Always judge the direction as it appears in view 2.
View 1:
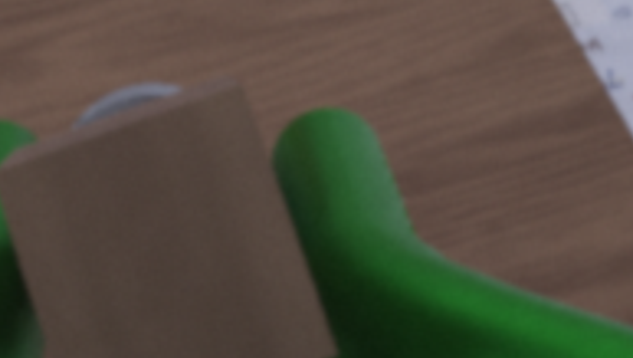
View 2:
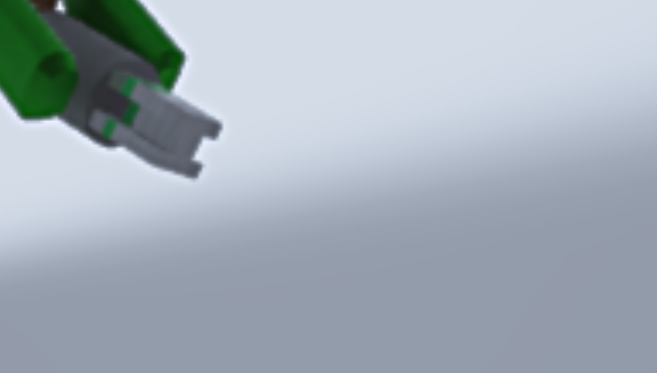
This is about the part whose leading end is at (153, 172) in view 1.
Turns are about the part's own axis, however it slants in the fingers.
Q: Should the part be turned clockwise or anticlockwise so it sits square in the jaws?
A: anticlockwise

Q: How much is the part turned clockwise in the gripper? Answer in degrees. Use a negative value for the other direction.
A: 17
